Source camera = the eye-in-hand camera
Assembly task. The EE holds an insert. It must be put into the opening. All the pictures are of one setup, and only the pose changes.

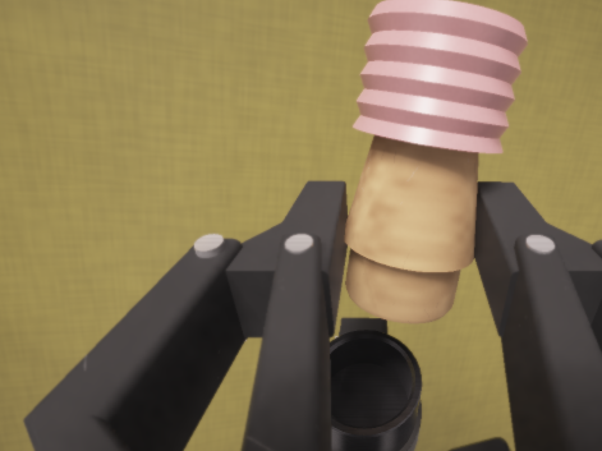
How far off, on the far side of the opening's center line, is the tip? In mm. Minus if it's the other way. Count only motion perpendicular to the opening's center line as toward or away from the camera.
+1.2

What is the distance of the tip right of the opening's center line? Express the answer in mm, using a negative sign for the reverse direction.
+7.2

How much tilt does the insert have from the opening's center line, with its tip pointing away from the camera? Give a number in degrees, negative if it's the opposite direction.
-18
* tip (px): [398, 293]
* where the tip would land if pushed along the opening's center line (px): [390, 374]
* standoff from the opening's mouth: 33.1 mm

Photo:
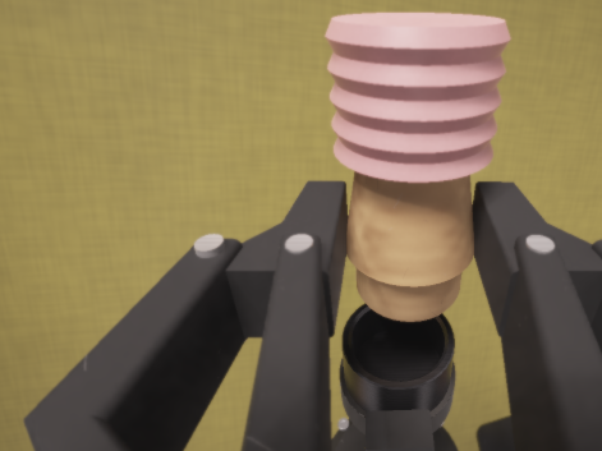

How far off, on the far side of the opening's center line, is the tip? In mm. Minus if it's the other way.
-0.6

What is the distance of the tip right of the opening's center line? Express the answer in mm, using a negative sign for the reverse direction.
+2.2

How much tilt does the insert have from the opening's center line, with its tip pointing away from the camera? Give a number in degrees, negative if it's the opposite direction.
-1
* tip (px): [407, 283]
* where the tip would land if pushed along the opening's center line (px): [405, 337]
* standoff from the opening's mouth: 21.0 mm

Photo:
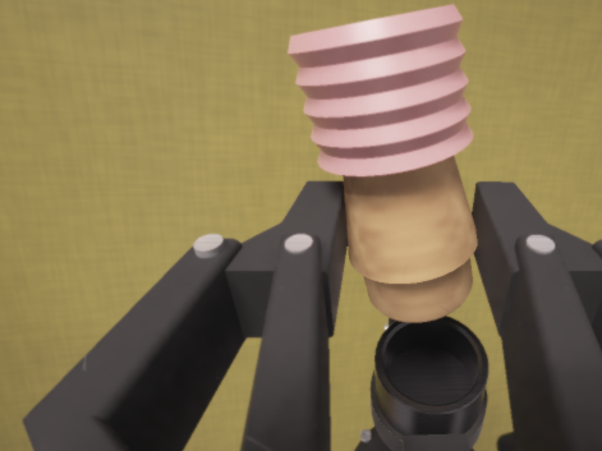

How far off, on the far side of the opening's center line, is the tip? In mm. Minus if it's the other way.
+1.1

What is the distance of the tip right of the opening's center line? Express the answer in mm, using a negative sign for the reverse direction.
-4.6

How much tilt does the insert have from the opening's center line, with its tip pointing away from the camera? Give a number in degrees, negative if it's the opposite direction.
-4
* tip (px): [420, 285]
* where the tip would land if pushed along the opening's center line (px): [416, 350]
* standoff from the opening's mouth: 26.4 mm

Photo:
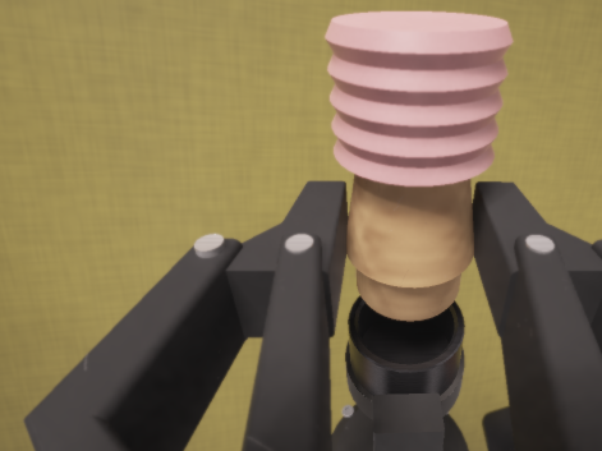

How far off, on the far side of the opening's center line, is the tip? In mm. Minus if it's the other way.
0.0

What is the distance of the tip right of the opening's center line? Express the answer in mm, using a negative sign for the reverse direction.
0.0

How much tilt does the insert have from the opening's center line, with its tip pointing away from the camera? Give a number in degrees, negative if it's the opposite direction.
0
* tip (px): [407, 282]
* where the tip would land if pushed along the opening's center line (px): [406, 318]
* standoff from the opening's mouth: 13.9 mm

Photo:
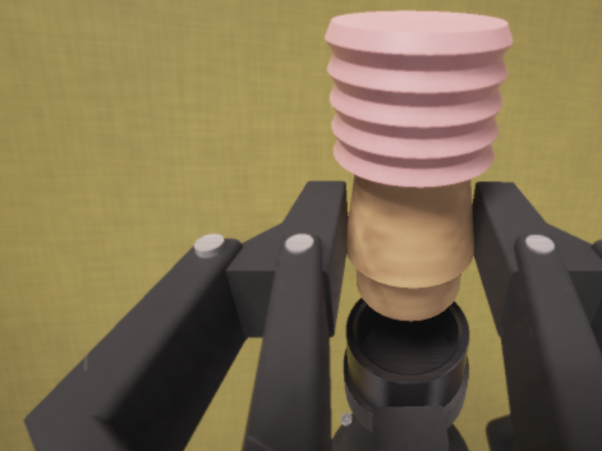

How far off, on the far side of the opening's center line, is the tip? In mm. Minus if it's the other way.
+5.2

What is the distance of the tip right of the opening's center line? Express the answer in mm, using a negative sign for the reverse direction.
-0.4

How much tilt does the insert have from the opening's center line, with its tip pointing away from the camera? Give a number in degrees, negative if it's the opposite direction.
0
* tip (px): [407, 282]
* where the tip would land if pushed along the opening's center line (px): [406, 309]
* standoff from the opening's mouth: 10.5 mm

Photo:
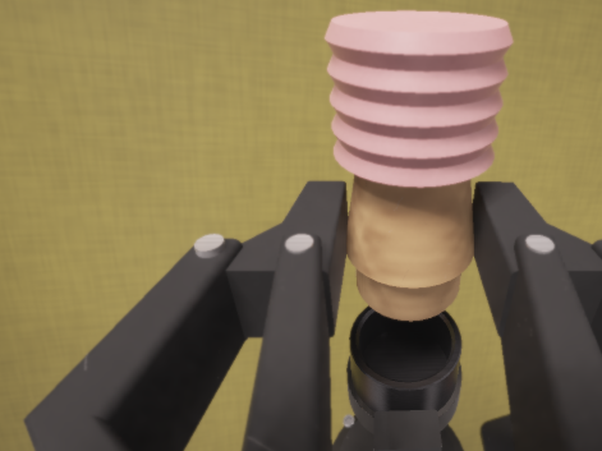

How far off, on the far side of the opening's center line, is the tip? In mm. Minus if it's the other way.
0.0

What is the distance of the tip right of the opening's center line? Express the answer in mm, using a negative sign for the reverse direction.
0.0

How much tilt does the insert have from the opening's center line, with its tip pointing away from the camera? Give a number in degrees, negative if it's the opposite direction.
0
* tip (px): [407, 282]
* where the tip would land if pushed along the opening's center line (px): [405, 335]
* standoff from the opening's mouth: 21.6 mm
